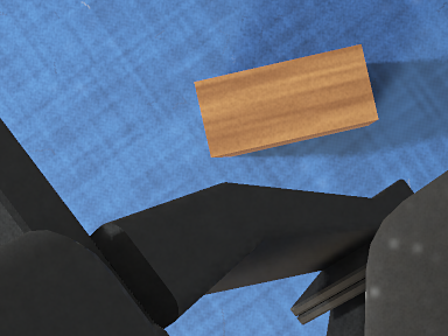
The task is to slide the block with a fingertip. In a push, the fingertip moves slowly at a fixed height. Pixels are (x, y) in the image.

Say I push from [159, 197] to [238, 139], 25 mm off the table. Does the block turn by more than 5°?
No.
